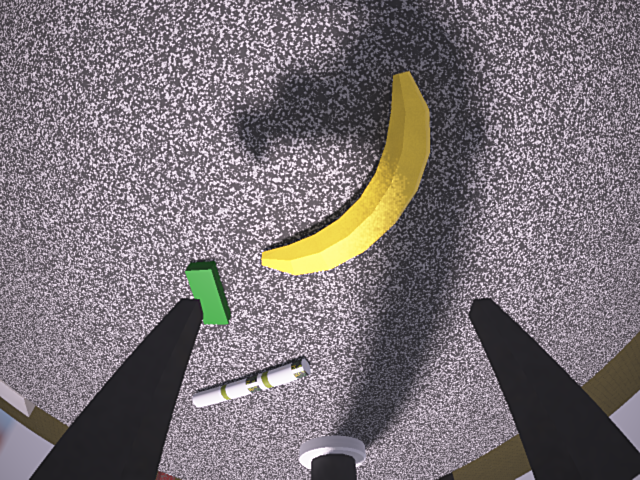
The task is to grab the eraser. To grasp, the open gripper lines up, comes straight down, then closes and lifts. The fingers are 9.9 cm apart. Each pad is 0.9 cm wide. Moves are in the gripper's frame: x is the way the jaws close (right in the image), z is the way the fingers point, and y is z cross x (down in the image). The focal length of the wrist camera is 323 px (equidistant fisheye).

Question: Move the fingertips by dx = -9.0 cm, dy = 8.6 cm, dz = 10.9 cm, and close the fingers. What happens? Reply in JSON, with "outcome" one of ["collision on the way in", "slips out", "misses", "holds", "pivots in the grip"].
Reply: {"outcome": "holds"}

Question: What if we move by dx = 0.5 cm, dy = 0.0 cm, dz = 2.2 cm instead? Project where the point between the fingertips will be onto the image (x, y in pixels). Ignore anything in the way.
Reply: (349, 274)

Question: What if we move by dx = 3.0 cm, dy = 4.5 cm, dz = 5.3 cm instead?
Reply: (382, 308)

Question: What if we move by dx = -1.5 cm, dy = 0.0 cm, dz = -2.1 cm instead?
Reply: (293, 355)

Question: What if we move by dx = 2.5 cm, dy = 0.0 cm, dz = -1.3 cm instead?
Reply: (419, 335)
